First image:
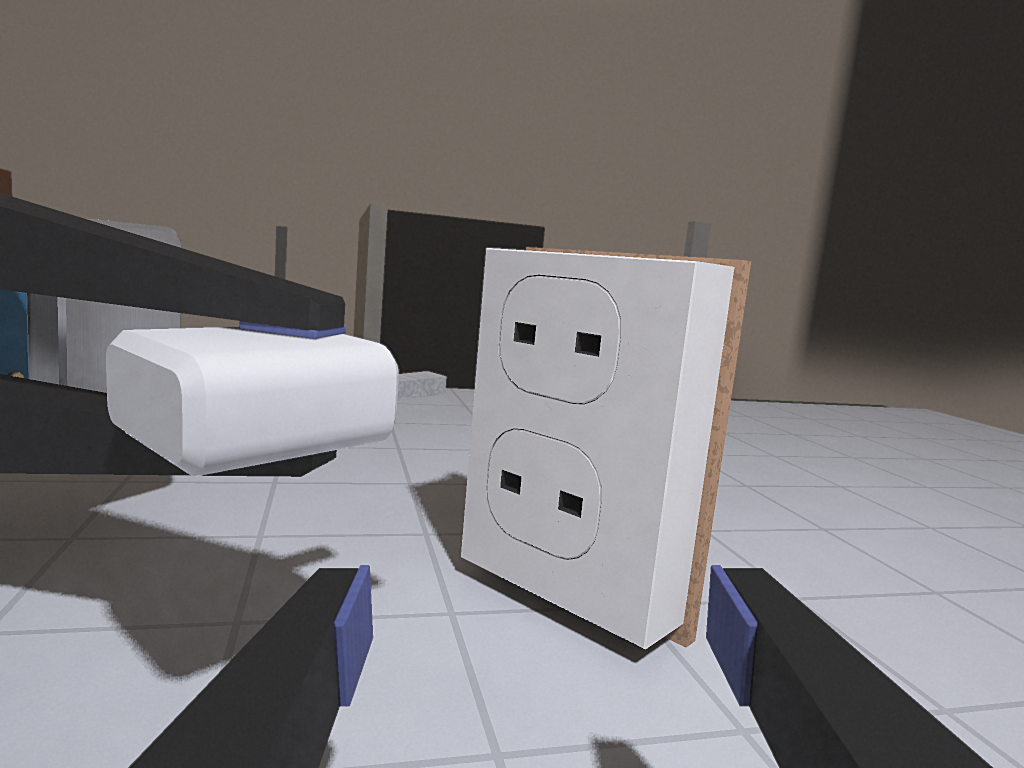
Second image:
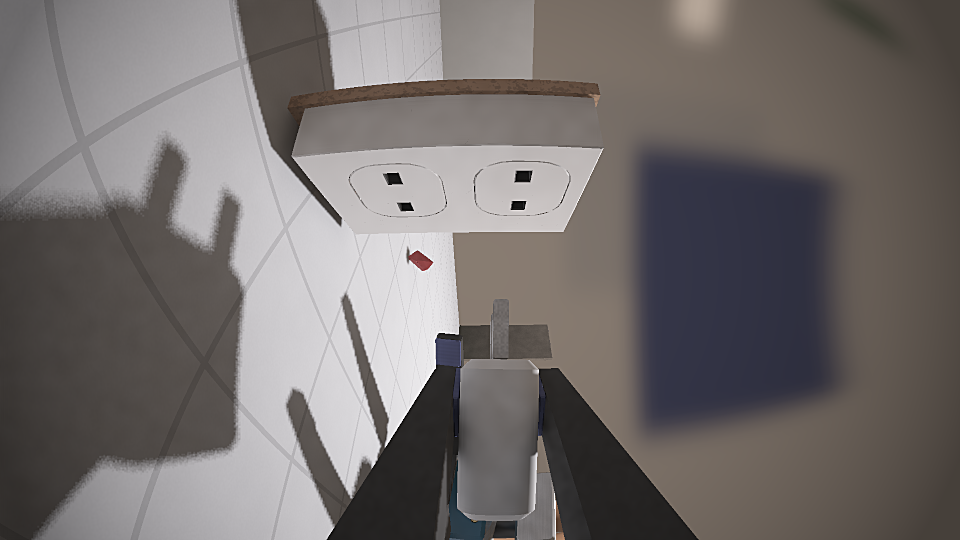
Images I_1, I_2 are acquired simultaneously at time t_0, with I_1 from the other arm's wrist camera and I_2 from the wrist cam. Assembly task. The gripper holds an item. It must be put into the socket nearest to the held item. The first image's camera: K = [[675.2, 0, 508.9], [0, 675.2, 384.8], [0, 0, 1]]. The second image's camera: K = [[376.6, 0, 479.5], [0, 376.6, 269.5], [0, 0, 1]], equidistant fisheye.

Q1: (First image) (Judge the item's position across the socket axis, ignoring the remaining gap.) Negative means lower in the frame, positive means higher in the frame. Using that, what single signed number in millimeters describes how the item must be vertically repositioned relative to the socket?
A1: +7.1 mm

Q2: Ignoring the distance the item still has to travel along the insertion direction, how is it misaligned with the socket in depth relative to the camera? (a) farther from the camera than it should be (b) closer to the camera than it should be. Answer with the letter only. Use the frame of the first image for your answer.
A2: a
